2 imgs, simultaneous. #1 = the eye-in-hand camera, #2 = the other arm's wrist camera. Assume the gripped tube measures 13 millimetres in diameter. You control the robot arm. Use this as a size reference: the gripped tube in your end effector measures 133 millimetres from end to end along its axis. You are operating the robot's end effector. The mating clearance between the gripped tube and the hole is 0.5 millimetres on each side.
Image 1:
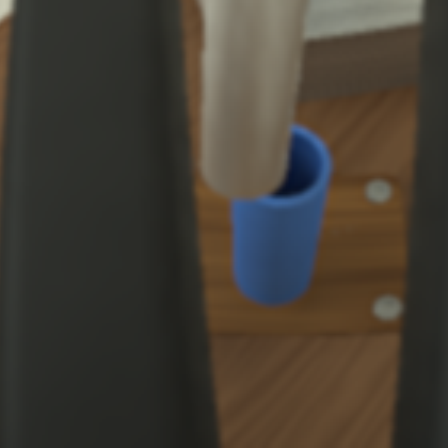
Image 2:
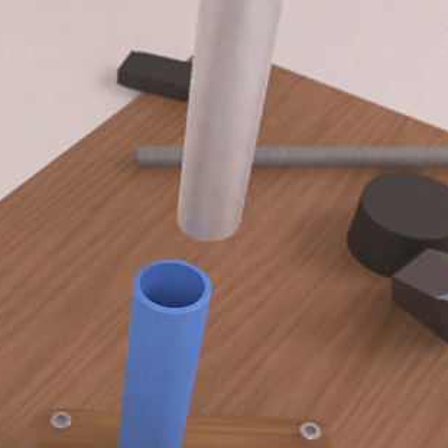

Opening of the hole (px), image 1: (281, 163)
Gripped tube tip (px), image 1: (243, 166)
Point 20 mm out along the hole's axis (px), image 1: (285, 111)
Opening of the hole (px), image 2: (172, 284)
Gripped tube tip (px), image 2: (208, 217)
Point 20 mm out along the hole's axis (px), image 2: (183, 208)
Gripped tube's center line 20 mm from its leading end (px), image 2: (220, 140)
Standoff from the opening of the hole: 12.8 mm
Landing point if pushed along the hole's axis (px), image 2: (200, 264)
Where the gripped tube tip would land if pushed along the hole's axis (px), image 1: (243, 196)

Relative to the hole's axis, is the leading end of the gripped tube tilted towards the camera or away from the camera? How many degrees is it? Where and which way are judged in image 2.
8° away

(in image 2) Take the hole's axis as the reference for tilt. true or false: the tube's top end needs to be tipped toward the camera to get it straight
false

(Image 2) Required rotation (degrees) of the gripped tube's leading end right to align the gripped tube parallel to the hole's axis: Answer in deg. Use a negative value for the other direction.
-1

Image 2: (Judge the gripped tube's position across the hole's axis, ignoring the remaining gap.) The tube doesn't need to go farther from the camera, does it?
No, it doesn't.

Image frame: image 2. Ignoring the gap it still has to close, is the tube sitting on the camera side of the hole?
No

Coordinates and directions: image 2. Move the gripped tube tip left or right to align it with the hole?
Left

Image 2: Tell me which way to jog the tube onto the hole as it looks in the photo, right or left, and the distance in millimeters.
Left, 5.3 millimeters
